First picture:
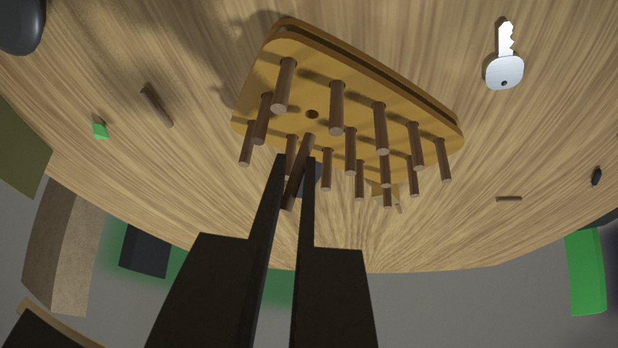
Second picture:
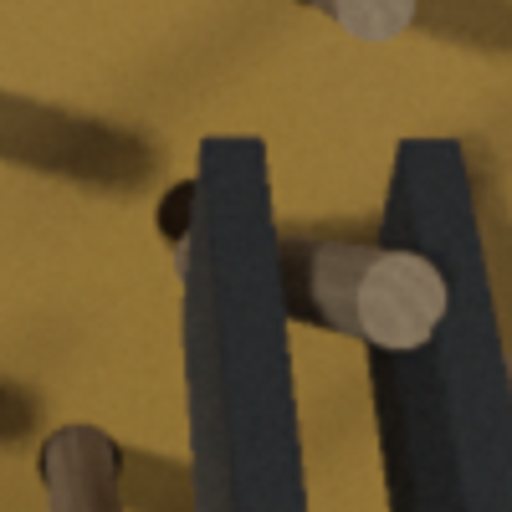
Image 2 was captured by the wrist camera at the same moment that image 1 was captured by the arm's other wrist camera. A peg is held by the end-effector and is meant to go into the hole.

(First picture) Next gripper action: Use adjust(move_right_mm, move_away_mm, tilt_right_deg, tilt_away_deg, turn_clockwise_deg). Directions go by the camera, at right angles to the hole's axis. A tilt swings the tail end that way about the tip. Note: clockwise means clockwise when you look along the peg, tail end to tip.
adjust(-0.3, 0.3, 12, -10, 0)
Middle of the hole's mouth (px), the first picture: [311, 114]
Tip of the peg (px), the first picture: [310, 135]
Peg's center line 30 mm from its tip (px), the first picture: [289, 195]
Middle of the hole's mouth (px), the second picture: [197, 219]
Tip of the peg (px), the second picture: [210, 260]
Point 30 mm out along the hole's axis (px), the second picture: [238, 315]
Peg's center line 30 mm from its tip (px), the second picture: [356, 291]
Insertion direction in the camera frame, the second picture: [0.00, -0.26, 0.97]
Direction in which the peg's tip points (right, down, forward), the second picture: [-0.21, -0.08, 0.97]
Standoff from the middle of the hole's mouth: 13.2 mm
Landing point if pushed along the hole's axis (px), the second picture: [193, 222]
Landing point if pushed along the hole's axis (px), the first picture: [312, 114]

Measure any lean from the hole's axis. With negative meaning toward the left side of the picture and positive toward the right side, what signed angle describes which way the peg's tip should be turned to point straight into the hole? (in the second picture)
+12°

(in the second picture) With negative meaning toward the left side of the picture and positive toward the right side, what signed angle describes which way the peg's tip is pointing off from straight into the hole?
-12°
